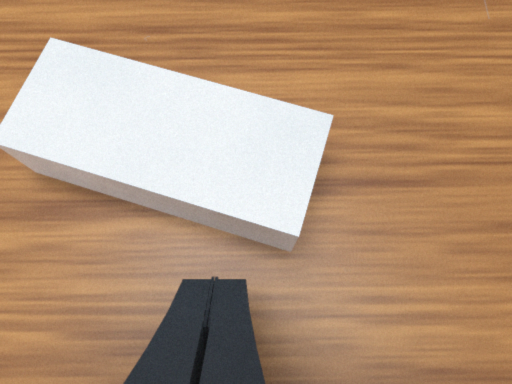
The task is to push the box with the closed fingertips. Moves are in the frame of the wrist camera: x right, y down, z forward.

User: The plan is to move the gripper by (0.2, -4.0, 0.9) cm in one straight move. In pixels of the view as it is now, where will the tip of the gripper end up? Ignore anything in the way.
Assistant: (225, 132)

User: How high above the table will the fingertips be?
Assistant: 1.8 cm

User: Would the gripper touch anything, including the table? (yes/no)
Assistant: yes
